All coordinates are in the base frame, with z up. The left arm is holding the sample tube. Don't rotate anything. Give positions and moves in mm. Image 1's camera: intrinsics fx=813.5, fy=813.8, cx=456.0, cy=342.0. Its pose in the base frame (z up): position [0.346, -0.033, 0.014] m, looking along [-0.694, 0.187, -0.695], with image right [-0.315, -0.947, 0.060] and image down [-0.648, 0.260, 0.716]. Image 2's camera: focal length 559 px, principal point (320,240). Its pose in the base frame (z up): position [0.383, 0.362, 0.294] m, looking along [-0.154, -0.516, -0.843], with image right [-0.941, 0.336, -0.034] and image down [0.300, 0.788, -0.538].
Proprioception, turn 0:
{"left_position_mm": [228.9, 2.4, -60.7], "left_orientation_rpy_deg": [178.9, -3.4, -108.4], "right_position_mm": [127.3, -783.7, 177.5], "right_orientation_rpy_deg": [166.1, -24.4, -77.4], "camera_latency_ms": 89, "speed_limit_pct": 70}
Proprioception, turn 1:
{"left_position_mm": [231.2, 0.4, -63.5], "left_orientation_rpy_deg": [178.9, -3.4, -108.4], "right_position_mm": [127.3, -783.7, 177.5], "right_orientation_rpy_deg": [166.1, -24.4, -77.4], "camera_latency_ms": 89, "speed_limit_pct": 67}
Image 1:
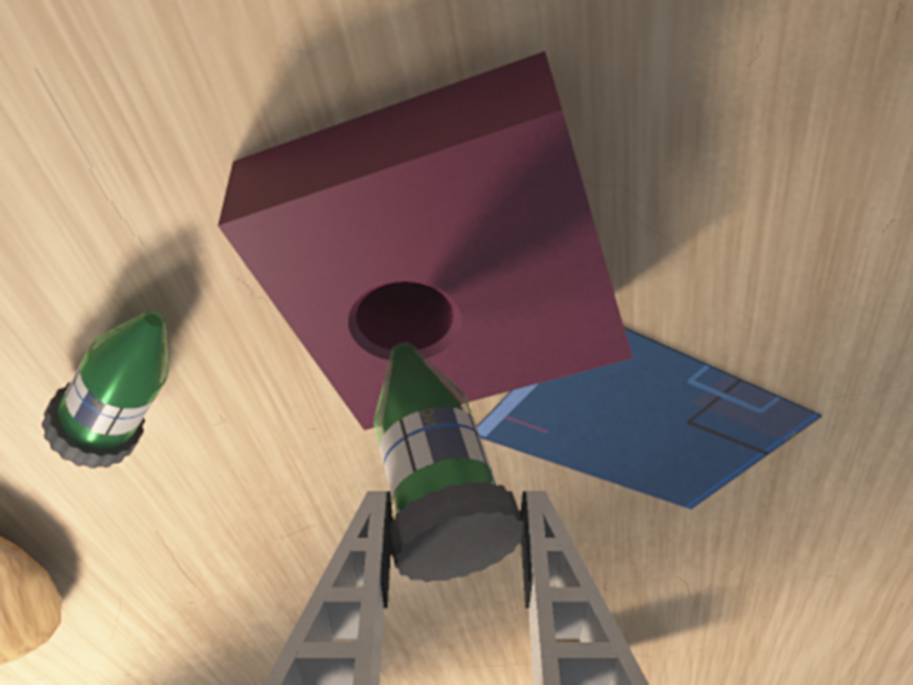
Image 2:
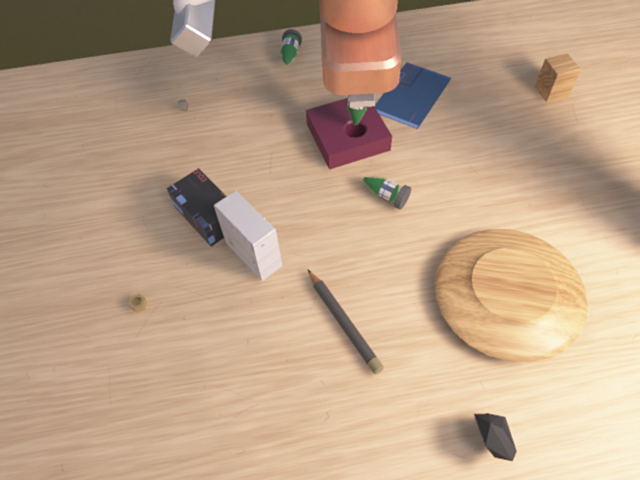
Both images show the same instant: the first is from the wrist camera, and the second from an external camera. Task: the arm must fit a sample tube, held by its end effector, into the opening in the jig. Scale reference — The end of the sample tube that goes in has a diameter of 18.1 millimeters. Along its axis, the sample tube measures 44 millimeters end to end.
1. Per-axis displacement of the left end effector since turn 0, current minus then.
[2.3, -2.0, -2.8]
